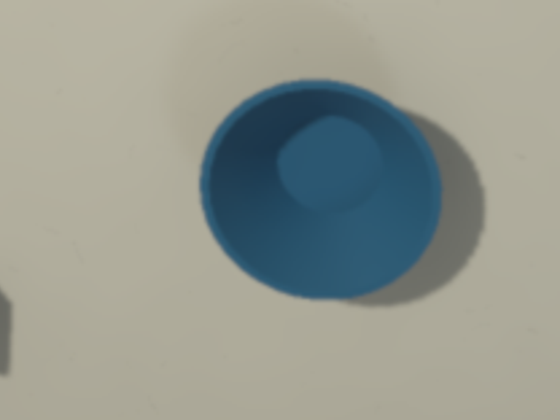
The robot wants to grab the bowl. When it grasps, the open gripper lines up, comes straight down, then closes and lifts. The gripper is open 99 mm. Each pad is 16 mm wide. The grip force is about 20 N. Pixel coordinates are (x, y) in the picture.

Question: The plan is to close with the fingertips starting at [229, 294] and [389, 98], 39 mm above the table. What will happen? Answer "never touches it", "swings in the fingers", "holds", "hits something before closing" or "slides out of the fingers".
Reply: never touches it
